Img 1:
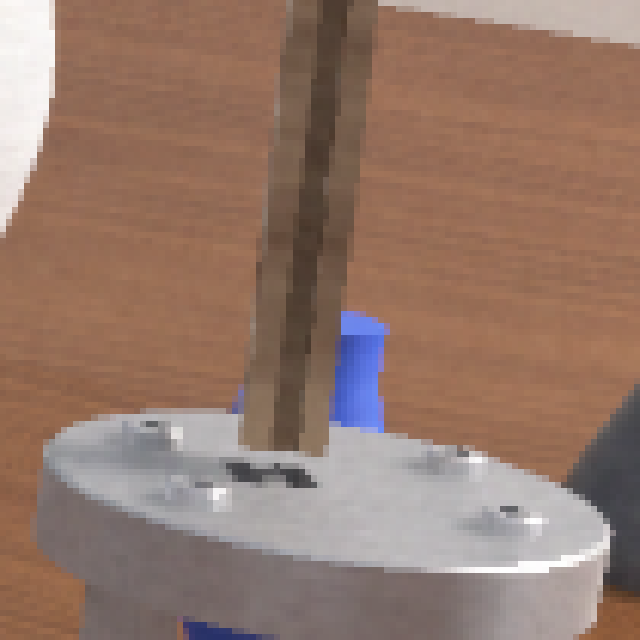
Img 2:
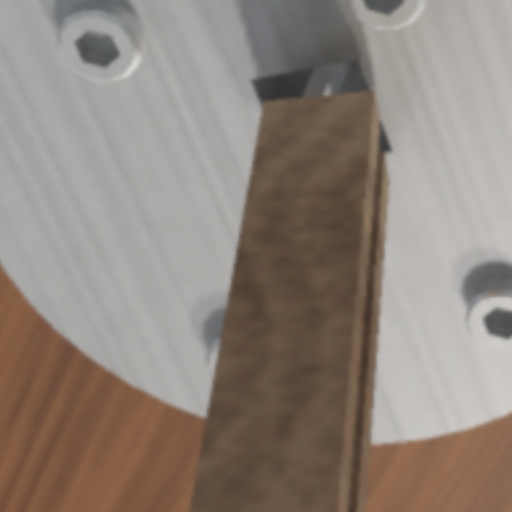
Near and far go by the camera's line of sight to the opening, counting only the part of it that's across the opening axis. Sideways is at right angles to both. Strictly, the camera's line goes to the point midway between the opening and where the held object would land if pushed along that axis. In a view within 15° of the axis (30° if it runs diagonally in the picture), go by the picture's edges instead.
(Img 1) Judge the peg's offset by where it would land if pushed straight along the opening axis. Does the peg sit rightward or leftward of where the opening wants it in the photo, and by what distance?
Rightward, 0.7 mm

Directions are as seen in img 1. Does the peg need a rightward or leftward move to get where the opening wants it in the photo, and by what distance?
Leftward, 0.7 mm

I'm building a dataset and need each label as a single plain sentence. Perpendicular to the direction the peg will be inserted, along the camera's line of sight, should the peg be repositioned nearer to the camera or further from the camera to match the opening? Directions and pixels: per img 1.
It should be repositioned nearer to the camera.

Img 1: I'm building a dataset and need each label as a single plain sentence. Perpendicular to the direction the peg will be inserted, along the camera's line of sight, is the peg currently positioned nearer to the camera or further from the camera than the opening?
It is positioned further from the camera.

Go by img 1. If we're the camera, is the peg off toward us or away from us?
away from us

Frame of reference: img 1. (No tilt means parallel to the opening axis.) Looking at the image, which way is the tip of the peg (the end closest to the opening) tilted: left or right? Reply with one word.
right

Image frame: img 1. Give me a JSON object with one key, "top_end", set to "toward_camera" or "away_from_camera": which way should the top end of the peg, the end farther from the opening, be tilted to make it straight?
{"top_end": "toward_camera"}
